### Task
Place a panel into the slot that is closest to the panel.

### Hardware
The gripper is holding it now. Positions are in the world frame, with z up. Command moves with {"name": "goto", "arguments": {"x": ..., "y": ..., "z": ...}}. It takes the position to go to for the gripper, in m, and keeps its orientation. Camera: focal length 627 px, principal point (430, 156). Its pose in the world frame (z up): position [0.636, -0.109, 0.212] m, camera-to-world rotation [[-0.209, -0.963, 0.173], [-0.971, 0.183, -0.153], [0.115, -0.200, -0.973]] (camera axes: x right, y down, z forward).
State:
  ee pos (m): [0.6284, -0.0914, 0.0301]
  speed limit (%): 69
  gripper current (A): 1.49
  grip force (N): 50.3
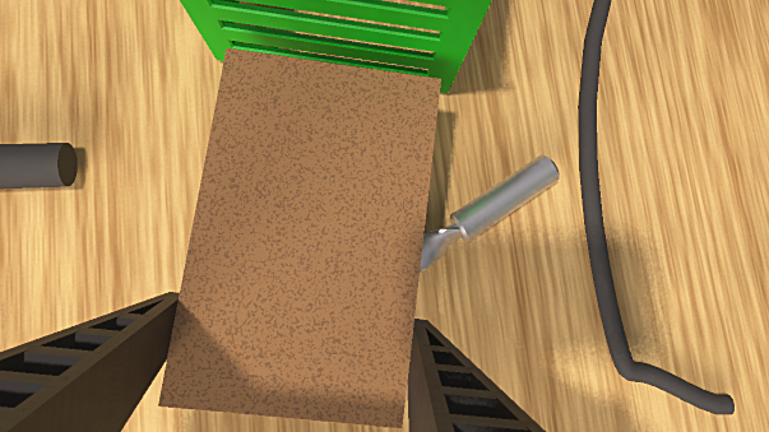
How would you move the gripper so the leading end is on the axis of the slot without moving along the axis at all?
{"name": "goto", "arguments": {"x": 0.6294, "y": -0.0884, "z": 0.0283}}

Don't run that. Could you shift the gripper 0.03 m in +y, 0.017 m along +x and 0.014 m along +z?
{"name": "goto", "arguments": {"x": 0.6454, "y": -0.0614, "z": 0.0441}}
